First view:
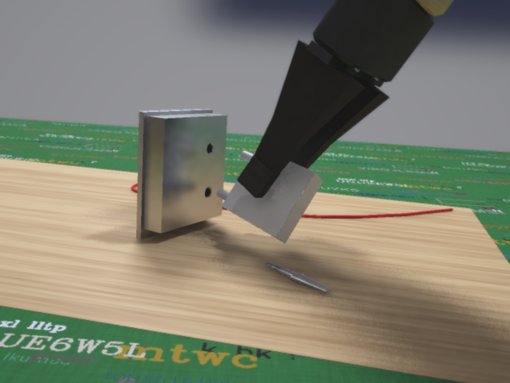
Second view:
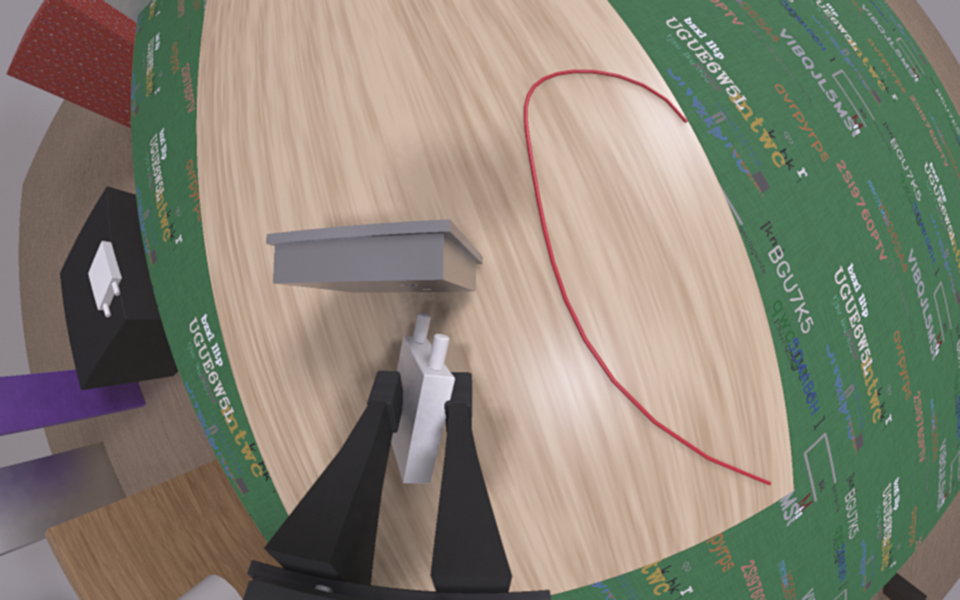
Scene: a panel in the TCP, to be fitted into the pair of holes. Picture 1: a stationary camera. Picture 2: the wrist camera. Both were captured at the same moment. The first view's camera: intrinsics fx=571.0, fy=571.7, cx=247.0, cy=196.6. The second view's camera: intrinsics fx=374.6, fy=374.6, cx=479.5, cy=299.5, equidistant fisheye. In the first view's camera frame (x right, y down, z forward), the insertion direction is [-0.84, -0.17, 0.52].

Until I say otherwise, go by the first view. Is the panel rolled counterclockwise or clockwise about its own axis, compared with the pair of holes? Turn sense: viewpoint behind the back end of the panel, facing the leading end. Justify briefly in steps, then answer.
Across its leading end, its midline runs from [217, 196] to [245, 151]
Matched to the pair of holes, that would run from [227, 198] to [236, 147]
So it's rolled about 30° clockwise
=> clockwise
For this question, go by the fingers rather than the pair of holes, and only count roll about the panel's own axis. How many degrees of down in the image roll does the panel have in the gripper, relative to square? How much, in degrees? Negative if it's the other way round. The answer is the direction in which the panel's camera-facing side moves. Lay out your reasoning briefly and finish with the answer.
Across its leading end, its midline runs from [217, 196] to [245, 151]
Square in the fingers, that would run from [223, 198] to [239, 148]
So it's rolled about 21° up in the image
=> -21
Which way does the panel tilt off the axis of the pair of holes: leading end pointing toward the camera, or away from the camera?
away
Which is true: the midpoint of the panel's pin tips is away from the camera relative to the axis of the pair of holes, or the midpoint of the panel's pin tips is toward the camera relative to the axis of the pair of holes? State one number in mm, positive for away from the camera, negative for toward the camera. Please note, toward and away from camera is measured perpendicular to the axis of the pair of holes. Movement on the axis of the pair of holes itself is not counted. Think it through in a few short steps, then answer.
The first view: leading end at [231, 173], pair of holes at [209, 170]
The second view: leading end at [432, 324], pair of holes at [421, 287]
Let g be the gap along the axis, d the offset away from the first view's camera, and s the offset downward in the first view
s ≈ -1.0 mm
In the first view it looks 16.1 mm out along the axis: 0.82 g + 0.58 d = 16.1
In the second view it looks 5.0 mm across the axis (right is positive): 1.0 d + 0.07 s = 5.0
Solving: g = 16.0 mm, d = 5.1 mm
=> +5.1
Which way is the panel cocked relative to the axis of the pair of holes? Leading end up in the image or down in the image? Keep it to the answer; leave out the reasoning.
up
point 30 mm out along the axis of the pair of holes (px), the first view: [243, 177]
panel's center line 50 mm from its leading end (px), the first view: [279, 197]
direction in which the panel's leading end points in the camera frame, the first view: [-0.65, -0.35, 0.67]
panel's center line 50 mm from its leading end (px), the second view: [412, 421]
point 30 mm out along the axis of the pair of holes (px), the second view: [421, 355]
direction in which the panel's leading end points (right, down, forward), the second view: [0.23, -0.96, -0.16]
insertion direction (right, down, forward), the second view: [0.00, -1.00, 0.03]
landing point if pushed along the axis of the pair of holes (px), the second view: [432, 287]
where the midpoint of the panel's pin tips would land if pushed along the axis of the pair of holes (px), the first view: [213, 170]
